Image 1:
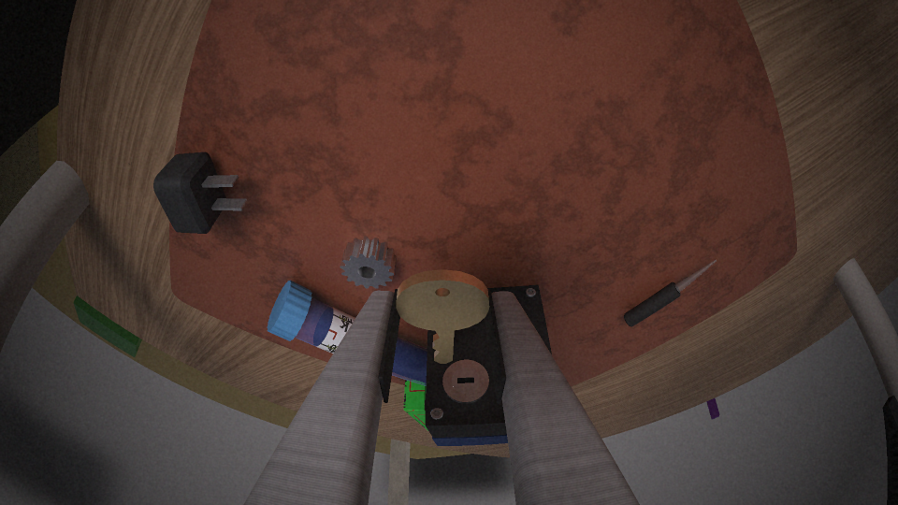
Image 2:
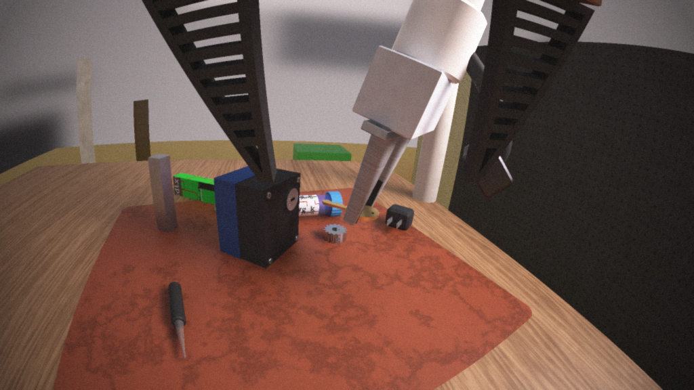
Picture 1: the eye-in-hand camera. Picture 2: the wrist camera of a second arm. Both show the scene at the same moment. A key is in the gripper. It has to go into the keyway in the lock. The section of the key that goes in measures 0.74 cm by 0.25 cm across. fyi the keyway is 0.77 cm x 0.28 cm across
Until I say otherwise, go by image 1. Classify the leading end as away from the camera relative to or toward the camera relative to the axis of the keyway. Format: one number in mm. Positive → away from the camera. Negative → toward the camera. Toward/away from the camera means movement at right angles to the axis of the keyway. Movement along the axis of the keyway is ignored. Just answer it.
-0.5

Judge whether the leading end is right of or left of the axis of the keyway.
left

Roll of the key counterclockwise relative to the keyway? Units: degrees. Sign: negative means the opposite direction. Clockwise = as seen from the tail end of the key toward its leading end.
0

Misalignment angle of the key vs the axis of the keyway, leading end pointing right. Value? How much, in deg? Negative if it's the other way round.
-5

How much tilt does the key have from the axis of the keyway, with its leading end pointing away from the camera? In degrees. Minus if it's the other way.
+1
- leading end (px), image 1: (443,360)
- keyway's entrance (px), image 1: (465,380)
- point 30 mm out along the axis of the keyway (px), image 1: (463,354)
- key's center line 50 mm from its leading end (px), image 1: (442,286)
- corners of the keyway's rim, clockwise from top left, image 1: (457,377), (473,377), (474,382), (457,383)
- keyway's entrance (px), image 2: (292,199)
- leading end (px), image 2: (322,201)
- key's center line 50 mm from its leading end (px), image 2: (372,214)
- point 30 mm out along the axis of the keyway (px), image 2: (321,206)
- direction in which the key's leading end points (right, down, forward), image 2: [-0.90, -0.23, 0.37]
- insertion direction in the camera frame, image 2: [-0.94, -0.20, 0.29]
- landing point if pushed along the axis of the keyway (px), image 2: (296,195)
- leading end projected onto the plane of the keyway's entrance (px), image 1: (448,384)

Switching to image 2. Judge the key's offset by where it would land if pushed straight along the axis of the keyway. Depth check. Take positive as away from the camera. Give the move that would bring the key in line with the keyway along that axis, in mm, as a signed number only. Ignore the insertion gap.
-6.7

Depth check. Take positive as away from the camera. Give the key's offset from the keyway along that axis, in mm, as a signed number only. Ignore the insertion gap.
+6.7

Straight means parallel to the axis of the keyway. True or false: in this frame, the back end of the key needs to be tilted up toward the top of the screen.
True

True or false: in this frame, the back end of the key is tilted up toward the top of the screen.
False
